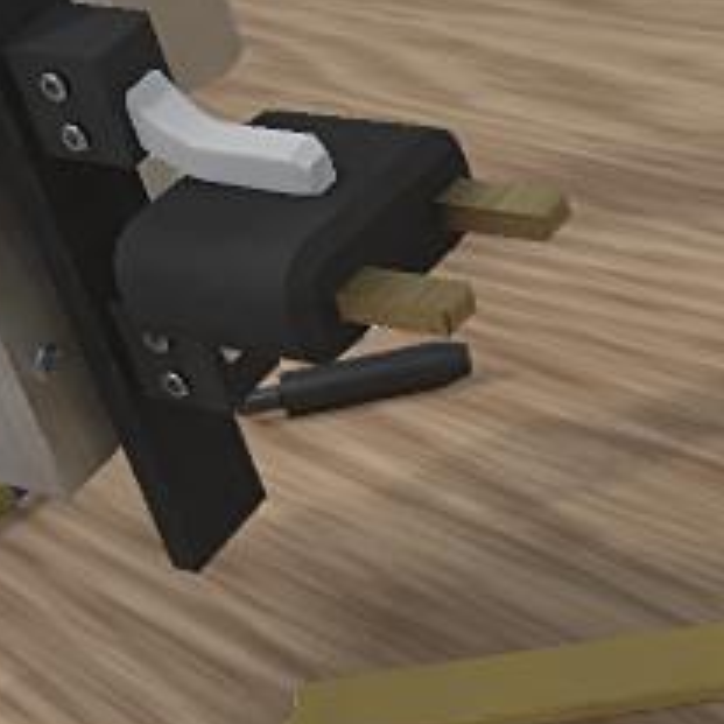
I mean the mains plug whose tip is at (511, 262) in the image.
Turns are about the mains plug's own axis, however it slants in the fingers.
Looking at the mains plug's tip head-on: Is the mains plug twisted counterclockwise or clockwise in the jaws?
Clockwise

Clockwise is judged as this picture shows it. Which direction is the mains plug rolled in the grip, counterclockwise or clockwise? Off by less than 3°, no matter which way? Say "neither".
Clockwise

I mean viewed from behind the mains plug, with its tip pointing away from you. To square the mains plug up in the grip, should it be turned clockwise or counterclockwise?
Clockwise
